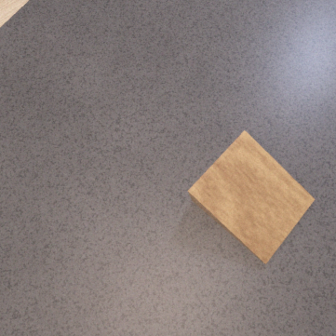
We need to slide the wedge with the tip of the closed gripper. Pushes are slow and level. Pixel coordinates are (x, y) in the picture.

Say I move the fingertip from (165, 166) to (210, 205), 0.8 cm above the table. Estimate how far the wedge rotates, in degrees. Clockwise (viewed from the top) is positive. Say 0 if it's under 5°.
-28
